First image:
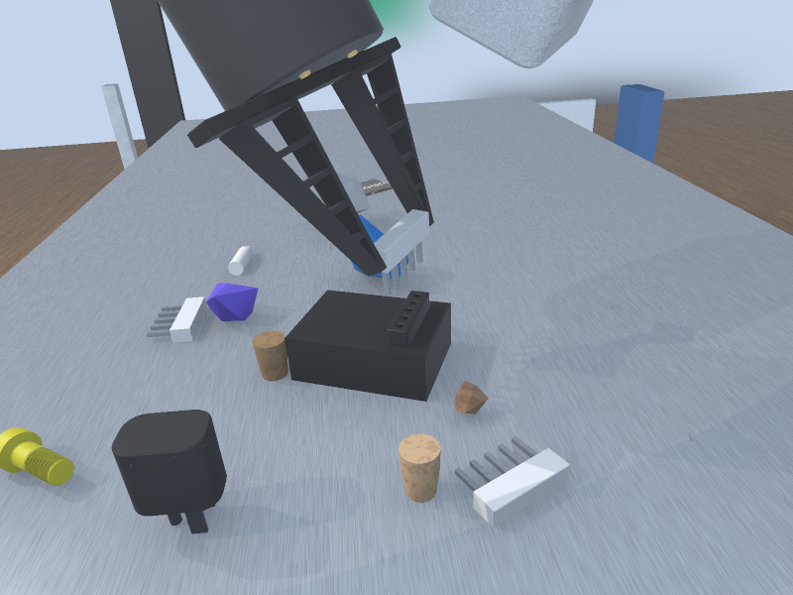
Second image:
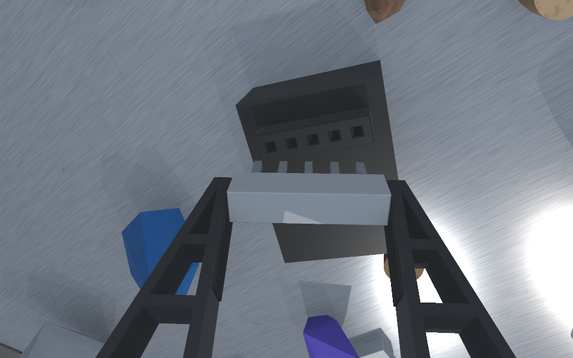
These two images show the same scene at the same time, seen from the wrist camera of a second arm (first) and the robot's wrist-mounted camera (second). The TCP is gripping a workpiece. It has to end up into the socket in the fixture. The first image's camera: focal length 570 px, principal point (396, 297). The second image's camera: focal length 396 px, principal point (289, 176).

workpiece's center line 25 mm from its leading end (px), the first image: (400, 234)

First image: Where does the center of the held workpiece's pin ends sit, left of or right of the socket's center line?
left

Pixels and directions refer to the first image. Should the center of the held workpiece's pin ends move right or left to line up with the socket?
right
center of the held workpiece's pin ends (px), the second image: (308, 164)
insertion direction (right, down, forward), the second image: [0.17, -0.45, 0.88]
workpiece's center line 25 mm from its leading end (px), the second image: (308, 203)

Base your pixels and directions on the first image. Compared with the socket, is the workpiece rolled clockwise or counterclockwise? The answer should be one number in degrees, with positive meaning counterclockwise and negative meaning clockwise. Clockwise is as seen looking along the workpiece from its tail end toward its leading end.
-14

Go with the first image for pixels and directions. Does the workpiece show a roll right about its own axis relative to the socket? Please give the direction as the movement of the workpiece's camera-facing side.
no
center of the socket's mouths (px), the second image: (312, 139)
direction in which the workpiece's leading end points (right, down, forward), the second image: [0.05, -0.43, 0.90]
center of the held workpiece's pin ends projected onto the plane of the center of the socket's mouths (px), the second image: (315, 142)

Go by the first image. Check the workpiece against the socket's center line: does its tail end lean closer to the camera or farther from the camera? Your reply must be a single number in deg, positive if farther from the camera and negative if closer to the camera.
-7
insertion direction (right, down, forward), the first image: [0.05, 0.88, 0.47]
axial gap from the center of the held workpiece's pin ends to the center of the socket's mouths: 19.0 mm
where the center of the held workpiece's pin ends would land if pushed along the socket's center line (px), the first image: (406, 310)
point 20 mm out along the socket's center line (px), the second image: (304, 162)
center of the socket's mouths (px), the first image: (409, 309)
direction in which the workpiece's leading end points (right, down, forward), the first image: [0.09, 0.81, 0.57]
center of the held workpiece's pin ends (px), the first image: (404, 277)
